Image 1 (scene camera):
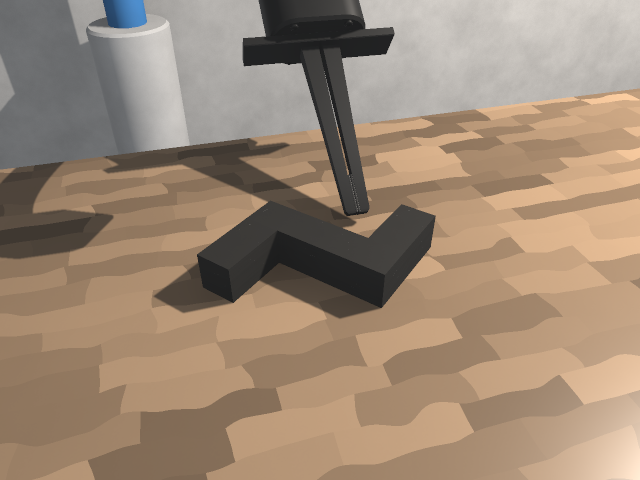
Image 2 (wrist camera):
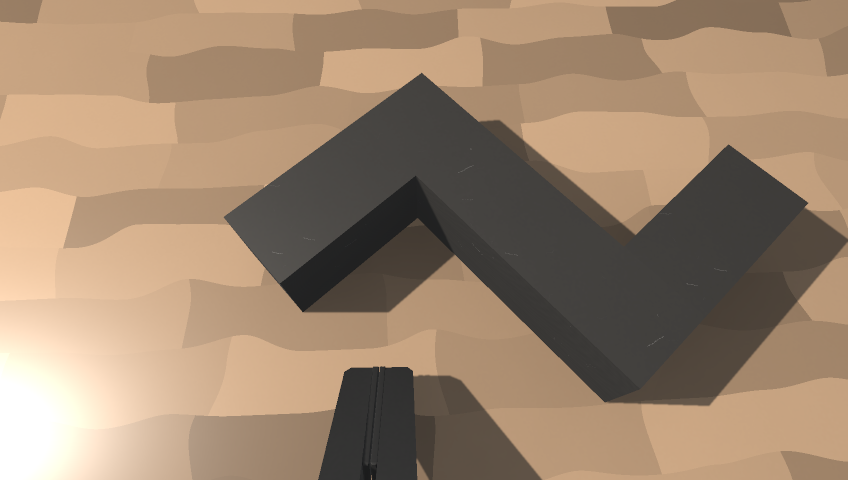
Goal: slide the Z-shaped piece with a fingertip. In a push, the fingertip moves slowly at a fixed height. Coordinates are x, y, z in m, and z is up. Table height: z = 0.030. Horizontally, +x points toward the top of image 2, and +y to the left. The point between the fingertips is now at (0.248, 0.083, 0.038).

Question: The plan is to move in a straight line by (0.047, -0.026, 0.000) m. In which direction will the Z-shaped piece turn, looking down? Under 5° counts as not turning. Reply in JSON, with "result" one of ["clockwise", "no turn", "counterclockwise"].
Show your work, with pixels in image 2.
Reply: The push goes from (379, 374) to (491, 180).
In image 2, it goes mostly up.
The center of mass is at (509, 230). Projected to the push's height, it's at (507, 235).
The push's line passes left of the center of mass.
Pushing up, left of the center of mass, turns it clockwise.
Answer: {"result": "clockwise"}
